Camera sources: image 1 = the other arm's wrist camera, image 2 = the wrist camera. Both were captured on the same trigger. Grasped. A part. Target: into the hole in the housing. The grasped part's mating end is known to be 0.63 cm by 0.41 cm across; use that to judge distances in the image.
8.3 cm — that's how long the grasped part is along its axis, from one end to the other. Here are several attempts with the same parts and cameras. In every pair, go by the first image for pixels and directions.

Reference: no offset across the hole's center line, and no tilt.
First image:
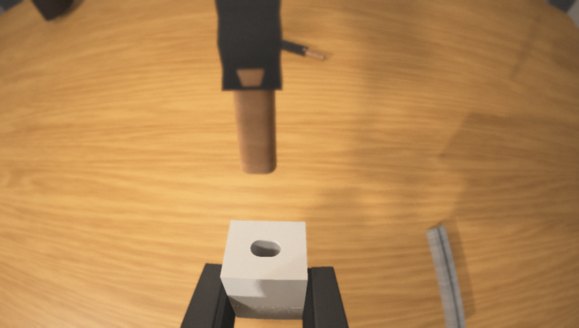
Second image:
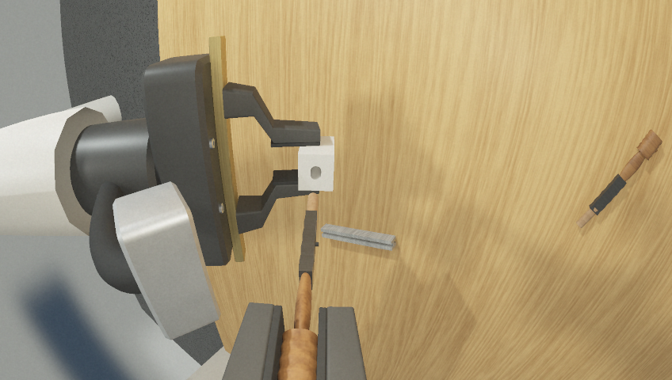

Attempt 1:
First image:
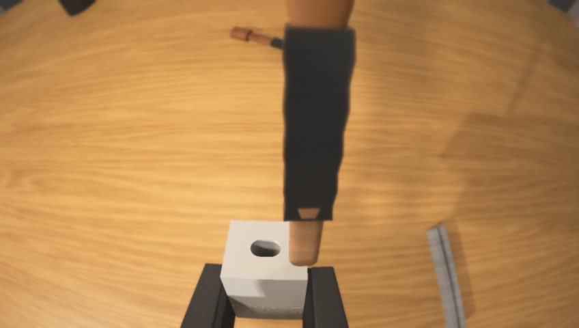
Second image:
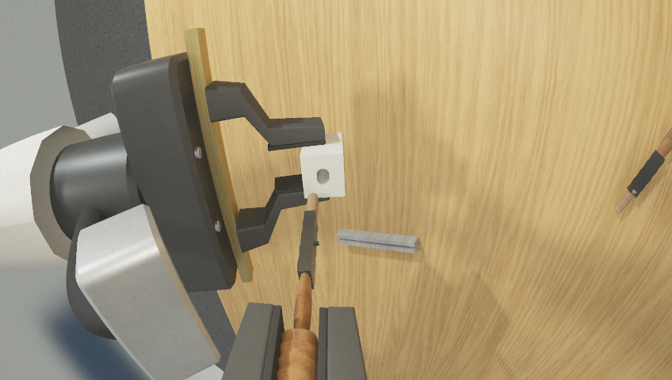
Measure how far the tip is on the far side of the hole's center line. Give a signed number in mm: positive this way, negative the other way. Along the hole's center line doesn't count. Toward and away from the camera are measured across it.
-5

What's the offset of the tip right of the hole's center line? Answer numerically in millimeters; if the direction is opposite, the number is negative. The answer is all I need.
8
